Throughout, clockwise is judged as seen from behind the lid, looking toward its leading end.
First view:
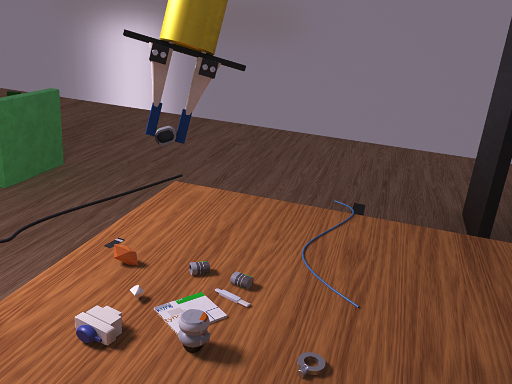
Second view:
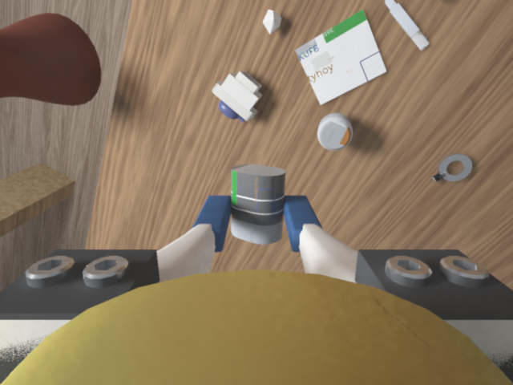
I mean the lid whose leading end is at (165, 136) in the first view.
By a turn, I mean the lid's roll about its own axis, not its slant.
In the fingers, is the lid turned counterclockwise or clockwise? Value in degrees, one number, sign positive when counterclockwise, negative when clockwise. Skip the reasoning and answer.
-31
